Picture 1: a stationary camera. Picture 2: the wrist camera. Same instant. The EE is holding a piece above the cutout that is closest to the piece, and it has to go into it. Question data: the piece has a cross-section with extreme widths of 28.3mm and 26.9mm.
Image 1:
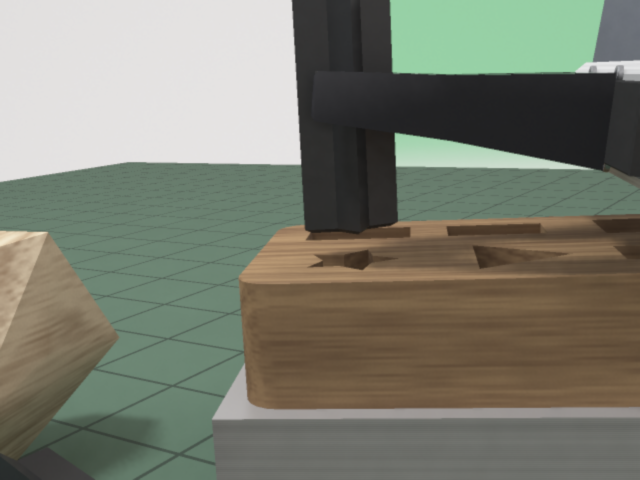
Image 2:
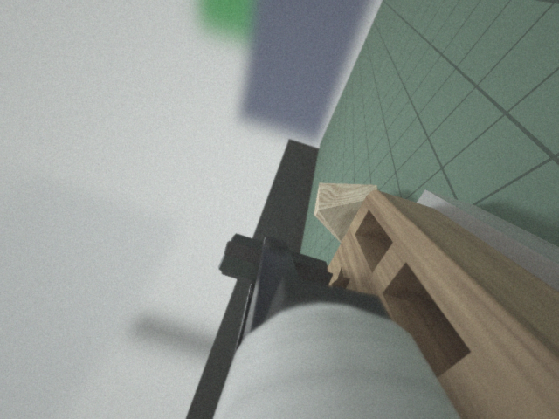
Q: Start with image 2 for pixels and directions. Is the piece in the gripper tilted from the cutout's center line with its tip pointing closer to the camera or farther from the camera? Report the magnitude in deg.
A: 0°
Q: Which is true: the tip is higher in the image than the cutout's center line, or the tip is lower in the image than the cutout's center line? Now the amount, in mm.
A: lower, 0.1 mm
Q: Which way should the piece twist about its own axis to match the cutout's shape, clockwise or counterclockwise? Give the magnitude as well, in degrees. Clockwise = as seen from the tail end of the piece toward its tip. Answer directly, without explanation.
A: 0°
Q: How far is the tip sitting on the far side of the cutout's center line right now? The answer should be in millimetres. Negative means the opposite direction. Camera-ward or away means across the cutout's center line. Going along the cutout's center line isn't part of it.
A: 0.0
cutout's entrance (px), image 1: (350, 259)
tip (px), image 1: (348, 227)
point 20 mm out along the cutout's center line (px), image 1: (346, 194)
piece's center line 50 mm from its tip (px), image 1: (340, 57)
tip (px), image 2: (324, 284)
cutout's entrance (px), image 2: (339, 288)
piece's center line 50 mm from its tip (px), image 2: (251, 261)
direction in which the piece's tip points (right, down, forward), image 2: [0.95, 0.30, 0.01]
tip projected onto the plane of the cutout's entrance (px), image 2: (339, 288)
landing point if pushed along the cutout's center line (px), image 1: (350, 259)
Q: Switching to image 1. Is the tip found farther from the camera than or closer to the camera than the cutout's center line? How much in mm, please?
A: closer, 0.1 mm
